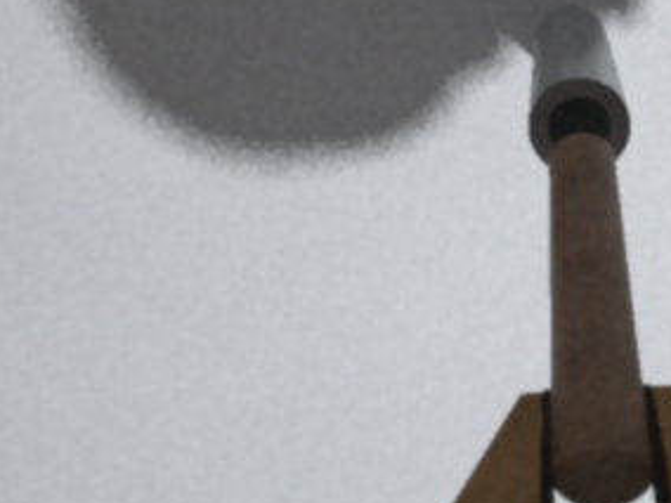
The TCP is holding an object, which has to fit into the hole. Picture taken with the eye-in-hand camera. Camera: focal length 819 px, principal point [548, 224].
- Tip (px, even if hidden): [581, 159]
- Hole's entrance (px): [579, 128]
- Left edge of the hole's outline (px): [546, 131]
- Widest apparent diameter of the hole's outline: 66 px
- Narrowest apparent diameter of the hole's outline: 62 px
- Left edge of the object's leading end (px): [553, 161]
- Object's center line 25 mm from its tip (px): [588, 261]
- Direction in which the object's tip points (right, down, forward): [-0.01, -0.63, 0.78]
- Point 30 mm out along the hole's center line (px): [586, 199]
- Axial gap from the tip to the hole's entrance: 7.0 mm
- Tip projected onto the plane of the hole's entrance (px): [580, 144]
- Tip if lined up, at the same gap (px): [580, 142]

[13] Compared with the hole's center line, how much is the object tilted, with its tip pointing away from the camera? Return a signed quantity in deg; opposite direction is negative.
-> -14

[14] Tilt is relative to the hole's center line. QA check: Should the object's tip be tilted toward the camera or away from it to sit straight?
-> The tip should be tilted 14° away from the camera.

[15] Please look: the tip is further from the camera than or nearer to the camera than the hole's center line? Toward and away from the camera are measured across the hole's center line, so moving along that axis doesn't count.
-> Further

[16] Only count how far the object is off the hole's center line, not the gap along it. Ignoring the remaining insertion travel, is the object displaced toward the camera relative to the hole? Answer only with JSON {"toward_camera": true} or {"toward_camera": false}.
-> {"toward_camera": false}
